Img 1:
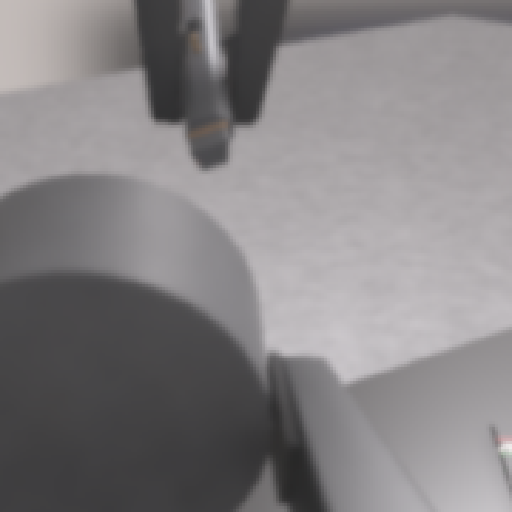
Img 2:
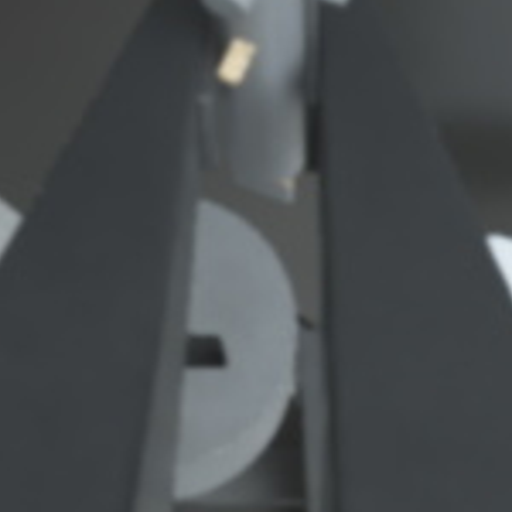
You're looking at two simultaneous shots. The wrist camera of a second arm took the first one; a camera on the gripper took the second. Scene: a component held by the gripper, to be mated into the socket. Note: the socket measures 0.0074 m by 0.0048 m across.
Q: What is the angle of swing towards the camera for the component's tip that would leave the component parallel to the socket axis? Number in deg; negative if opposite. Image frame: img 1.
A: 3
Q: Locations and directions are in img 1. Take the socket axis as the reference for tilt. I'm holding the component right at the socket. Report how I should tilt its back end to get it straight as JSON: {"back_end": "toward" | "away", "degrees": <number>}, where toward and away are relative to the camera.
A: {"back_end": "away", "degrees": 3}
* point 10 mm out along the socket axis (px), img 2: x=199, y=329
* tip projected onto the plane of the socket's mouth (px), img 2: x=263, y=318
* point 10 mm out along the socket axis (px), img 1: x=153, y=253
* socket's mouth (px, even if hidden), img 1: x=151, y=296
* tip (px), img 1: x=212, y=157
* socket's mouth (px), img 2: x=201, y=351
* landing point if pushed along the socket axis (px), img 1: x=220, y=333
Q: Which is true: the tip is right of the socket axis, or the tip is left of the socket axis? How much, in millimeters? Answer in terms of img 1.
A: 8.1 mm right
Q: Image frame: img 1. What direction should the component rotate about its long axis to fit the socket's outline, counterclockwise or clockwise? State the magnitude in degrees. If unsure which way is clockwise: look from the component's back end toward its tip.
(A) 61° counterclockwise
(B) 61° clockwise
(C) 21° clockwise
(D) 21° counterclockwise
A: D
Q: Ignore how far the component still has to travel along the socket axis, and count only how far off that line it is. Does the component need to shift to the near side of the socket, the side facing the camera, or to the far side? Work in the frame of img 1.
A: near
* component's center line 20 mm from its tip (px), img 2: x=263, y=99
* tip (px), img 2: x=268, y=176
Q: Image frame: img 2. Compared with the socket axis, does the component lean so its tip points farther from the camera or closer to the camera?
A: farther
